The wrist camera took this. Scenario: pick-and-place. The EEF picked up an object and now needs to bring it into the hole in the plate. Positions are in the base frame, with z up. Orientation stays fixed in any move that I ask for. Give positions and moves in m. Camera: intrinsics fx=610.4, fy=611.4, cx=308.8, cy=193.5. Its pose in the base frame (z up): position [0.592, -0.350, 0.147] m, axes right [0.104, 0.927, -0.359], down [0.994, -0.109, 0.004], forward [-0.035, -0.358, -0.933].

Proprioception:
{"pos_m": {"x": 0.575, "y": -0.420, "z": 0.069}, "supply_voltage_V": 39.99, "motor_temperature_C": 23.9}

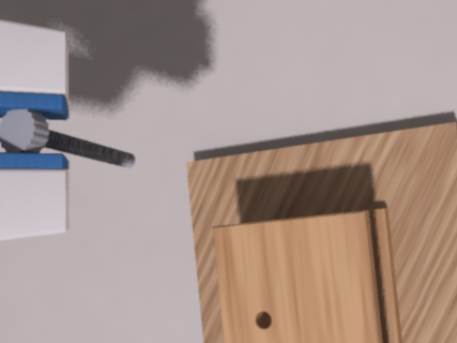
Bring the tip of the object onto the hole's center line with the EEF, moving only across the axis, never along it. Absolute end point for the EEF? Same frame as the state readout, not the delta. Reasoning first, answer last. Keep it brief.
Now at {"x": 0.575, "y": -0.420, "z": 0.069}
Move by {"x": 0.036, "y": 0.013, "z": 0.000}
x: 0.575 + 0.036 = 0.611
y: -0.420 + 0.013 = -0.407
z: 0.069 + 0.000 = 0.069
=> {"x": 0.611, "y": -0.407, "z": 0.069}
